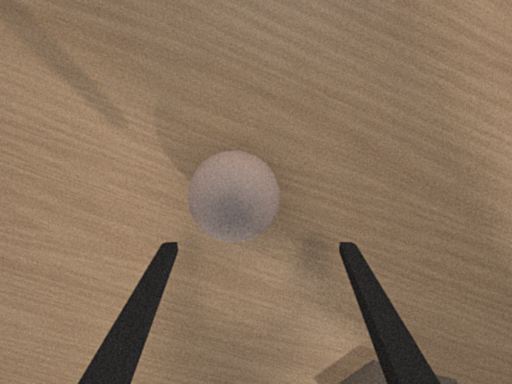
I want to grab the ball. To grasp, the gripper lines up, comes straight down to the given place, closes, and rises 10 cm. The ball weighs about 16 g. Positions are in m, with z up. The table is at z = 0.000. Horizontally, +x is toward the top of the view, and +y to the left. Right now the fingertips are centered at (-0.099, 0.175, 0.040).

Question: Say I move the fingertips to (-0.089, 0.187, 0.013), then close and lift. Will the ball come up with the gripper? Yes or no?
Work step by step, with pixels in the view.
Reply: Open fingertips: (160, 188) and (297, 188)
Their height above the table: 0.013 m
Way in: clear.
The fingers overlap it by 0.024 m from their tips.
Width at the pads: 0.036 m
Once gripped, the pads press on it head-on.
Weight: about 16 g
Center of mass: (234, 196), 0.001 m horizontally from the middle of where it's gripped
The pads can hold that.
Answer: Yes

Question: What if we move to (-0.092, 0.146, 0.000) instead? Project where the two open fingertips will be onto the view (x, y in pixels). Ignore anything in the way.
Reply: (259, 182) and (384, 182)

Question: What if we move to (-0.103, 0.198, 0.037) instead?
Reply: (118, 248) and (273, 248)

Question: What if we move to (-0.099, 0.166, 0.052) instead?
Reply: (196, 267) and (374, 267)

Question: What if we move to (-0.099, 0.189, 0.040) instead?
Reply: (139, 245) and (300, 245)

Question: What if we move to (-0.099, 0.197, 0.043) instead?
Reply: (113, 250) and (277, 250)

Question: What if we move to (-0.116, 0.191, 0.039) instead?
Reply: (142, 280) and (291, 280)

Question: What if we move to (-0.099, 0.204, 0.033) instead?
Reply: (105, 235) and (258, 234)
